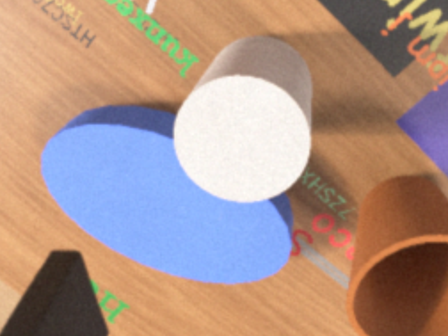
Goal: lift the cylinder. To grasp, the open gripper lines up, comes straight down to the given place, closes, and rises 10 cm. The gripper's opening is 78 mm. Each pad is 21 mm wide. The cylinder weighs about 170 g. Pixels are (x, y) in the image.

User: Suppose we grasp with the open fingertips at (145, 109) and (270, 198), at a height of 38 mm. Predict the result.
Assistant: A finger catches its edge, and pushes it aside.
